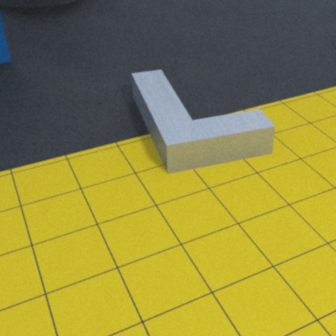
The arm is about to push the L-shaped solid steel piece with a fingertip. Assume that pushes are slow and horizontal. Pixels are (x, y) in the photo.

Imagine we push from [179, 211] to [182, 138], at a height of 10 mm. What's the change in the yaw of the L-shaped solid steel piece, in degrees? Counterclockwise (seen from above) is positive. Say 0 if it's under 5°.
0
